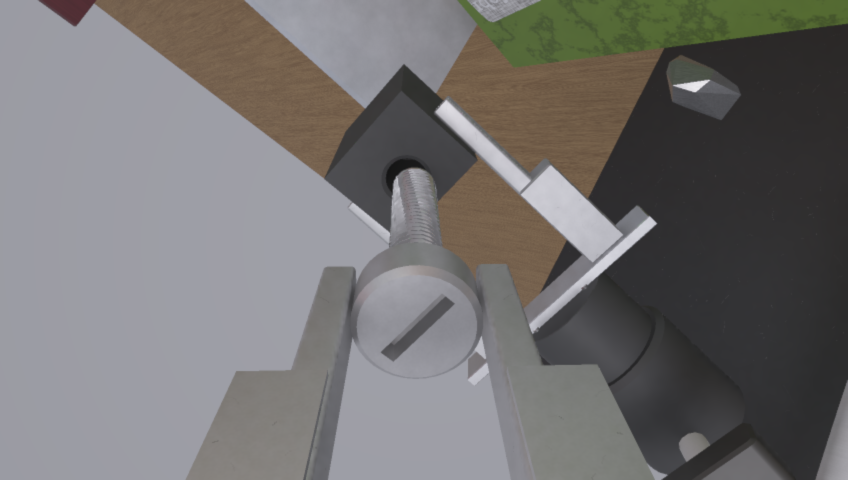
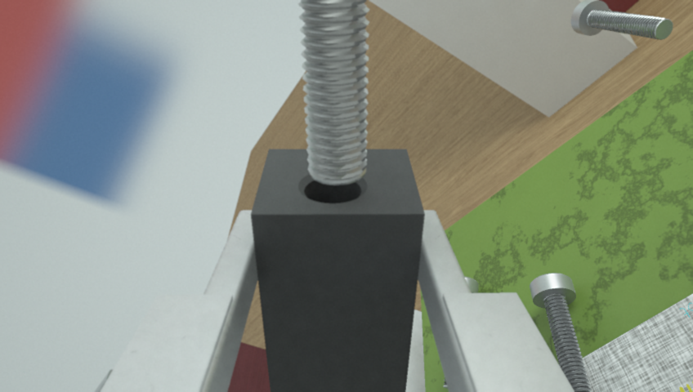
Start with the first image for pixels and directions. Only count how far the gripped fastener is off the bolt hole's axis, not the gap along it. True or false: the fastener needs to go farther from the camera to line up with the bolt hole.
False

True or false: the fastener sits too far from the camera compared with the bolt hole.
True

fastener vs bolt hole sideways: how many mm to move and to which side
3.7 mm, left

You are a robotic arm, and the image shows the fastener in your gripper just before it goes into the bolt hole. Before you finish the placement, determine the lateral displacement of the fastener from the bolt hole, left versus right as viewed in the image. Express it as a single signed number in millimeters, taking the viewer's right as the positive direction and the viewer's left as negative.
+3.7 mm
